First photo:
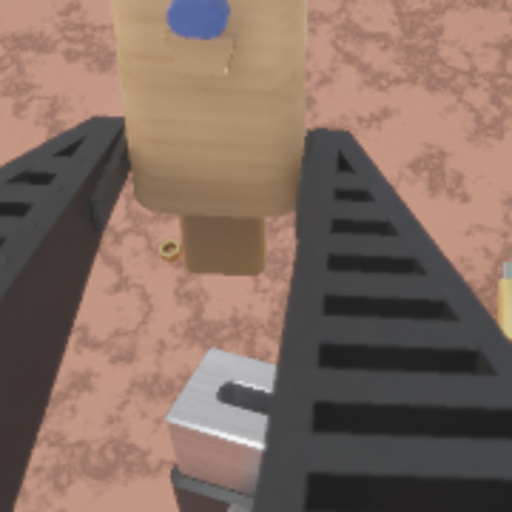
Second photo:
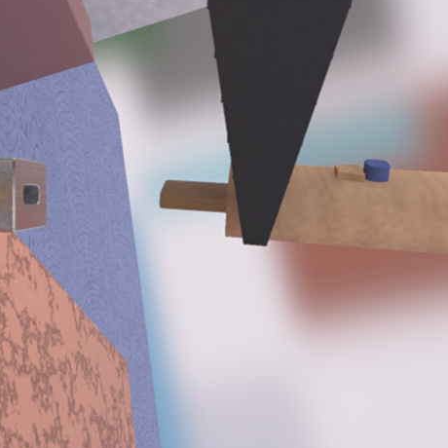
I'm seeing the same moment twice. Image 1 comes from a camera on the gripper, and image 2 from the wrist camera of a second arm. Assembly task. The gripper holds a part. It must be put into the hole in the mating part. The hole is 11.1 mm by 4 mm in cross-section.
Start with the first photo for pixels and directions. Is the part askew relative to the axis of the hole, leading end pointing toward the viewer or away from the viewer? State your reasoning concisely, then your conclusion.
If it were straight, the part would be seen about 47° from end-on
It's seen about 49° from end-on
Its tail end leans 49 - 47 = 2° away from the viewer, so its leading end points toward the viewer
So: Toward
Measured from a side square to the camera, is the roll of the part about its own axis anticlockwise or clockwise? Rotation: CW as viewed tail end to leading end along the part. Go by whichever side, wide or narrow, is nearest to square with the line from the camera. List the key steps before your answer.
Across its leading end, its midline runs from [186, 264] to [264, 268]
Square to the camera, that would run from [185, 269] to [264, 263]
So it's rolled about 11° clockwise
So: Clockwise
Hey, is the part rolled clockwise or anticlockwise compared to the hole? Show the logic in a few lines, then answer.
Across its leading end, its midline runs from [186, 264] to [264, 268]
Matched to the hole, that would run from [190, 256] to [261, 276]
So it's rolled about 18° anticlockwise
So: Anticlockwise
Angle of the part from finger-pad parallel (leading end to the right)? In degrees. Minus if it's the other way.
0
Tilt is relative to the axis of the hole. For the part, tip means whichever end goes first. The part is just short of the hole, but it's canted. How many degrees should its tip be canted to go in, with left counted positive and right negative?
-4°
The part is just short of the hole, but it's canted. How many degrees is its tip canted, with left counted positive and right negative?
+4°
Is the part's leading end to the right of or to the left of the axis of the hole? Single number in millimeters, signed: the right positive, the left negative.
-0.9
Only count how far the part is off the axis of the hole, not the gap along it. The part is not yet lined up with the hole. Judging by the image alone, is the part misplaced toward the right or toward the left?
Toward the left
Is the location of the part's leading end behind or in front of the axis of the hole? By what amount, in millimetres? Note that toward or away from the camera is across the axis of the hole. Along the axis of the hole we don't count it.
Behind, 0.3 mm
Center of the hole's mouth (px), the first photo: [251, 398]
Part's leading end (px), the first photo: [225, 266]
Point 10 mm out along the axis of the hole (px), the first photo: [245, 353]
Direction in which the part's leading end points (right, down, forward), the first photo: [-0.08, 0.82, 0.57]
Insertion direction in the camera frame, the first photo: [-0.02, 0.79, 0.61]
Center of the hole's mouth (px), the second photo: [32, 194]
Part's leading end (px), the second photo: [163, 193]
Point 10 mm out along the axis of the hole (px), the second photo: [79, 194]
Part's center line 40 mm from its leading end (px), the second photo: [379, 207]
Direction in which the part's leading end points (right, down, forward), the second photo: [-0.97, -0.06, 0.22]
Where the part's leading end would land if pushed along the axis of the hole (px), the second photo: [33, 193]
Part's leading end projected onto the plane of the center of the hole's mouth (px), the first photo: [245, 397]
